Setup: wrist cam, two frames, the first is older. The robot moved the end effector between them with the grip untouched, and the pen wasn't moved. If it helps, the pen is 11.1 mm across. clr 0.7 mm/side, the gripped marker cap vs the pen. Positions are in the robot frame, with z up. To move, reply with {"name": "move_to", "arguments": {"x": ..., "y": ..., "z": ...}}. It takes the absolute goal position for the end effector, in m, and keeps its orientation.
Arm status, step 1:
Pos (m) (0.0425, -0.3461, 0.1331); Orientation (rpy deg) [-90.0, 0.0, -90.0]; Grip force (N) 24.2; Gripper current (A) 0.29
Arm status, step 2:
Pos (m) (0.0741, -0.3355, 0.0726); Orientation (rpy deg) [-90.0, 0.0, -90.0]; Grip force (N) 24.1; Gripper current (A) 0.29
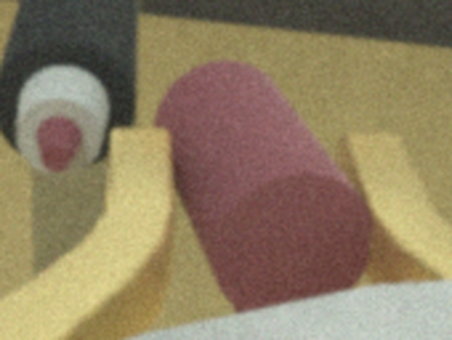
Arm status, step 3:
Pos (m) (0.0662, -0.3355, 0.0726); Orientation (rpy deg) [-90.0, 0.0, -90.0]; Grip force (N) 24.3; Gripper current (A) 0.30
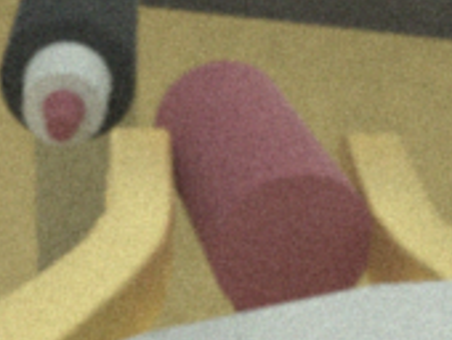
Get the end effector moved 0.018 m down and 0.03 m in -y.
{"name": "move_to", "arguments": {"x": 0.0662, "y": -0.3655, "z": 0.0546}}
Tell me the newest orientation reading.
[-90.0, 0.0, -90.0]
